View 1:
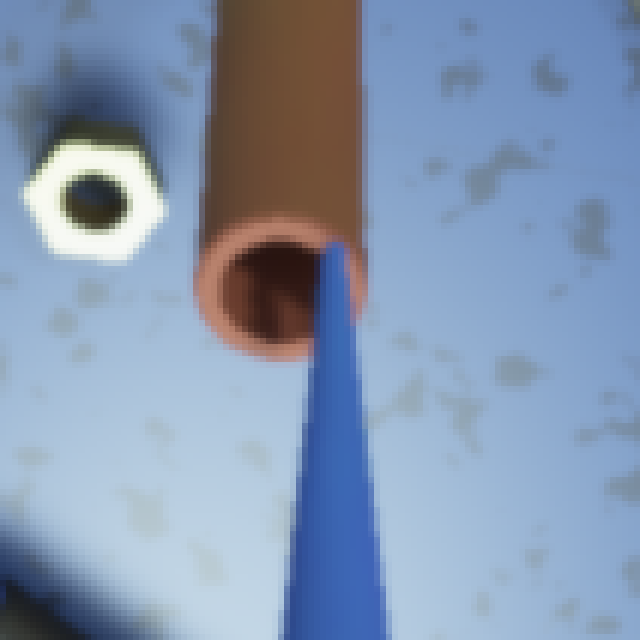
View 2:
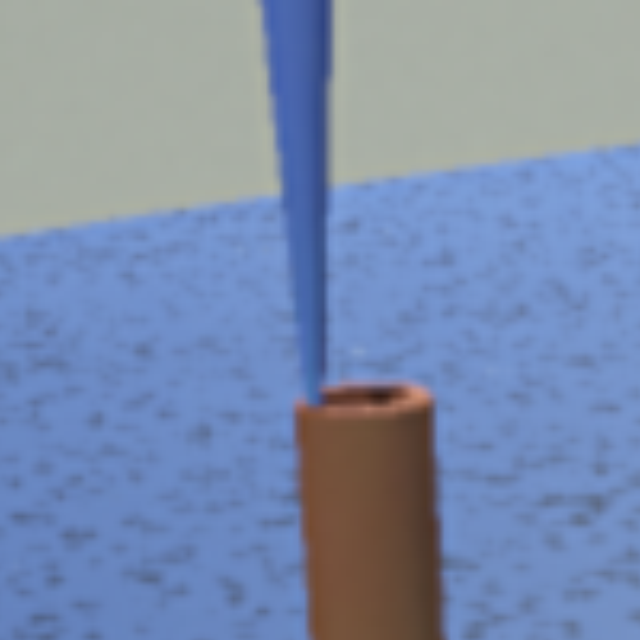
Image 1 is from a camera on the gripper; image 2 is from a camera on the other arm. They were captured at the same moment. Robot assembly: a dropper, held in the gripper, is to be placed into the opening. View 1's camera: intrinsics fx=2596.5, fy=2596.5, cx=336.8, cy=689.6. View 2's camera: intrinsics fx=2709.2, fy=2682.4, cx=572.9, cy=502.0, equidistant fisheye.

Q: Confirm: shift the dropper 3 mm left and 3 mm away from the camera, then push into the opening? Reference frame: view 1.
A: Not yet. Swing the dropper's back end 6° toward the camera, pivoting on its leading end. Then make that move, and slide it straight in.

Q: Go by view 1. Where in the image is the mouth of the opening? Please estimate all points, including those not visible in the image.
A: (280, 292)

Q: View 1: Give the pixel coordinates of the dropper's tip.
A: (334, 251)

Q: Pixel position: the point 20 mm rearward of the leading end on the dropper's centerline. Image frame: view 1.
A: (334, 457)

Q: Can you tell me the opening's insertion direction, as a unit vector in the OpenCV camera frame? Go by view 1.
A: [0.00, -0.65, 0.76]

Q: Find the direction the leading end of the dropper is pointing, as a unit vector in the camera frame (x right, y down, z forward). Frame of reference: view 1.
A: [0.00, -0.72, 0.69]

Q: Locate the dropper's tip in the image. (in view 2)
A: (314, 403)

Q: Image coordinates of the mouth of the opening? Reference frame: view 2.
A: (363, 396)

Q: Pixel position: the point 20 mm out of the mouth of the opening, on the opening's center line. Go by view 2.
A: (349, 150)

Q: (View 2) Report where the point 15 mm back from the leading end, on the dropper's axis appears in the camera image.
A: (305, 215)

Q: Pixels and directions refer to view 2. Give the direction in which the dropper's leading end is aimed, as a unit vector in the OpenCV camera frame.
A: [0.04, 0.99, 0.16]

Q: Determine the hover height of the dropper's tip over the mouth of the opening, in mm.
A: 0 mm

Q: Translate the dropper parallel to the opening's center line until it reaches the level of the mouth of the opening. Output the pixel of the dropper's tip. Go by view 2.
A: (315, 406)

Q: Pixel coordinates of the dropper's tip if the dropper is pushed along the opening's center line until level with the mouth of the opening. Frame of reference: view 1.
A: (334, 249)
